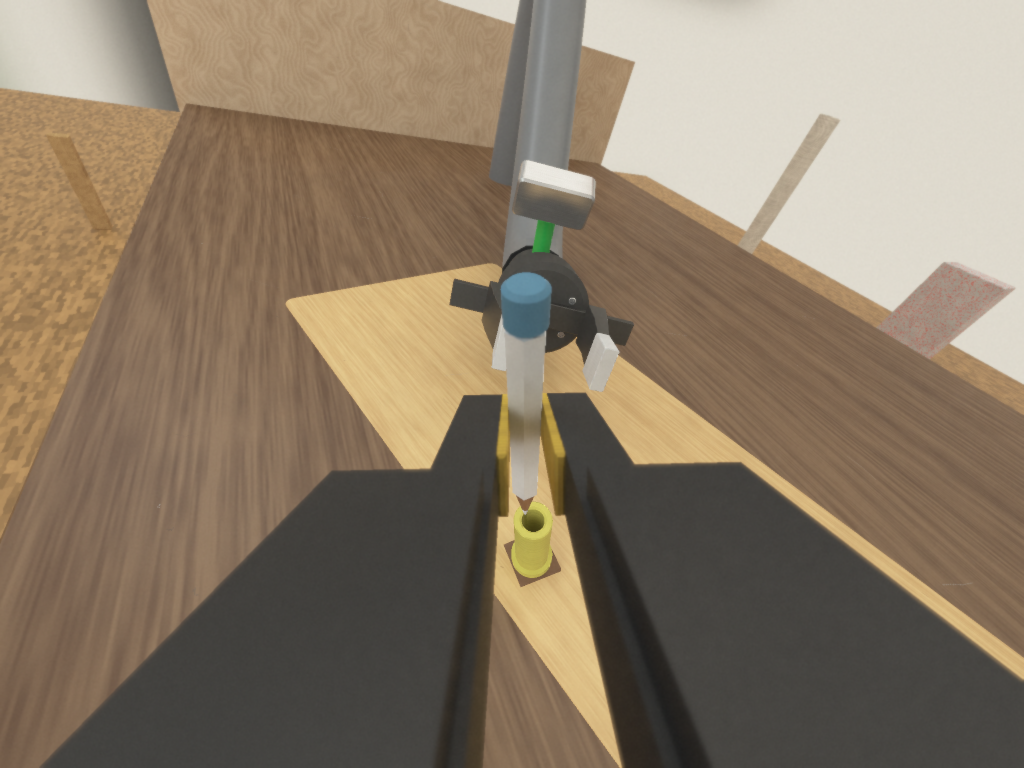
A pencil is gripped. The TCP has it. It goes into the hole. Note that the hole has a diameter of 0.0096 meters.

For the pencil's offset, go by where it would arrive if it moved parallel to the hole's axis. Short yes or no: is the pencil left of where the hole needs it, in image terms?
Yes

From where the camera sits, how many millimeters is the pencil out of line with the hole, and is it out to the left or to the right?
3.2 mm, to the left

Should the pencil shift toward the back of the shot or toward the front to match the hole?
Toward the back
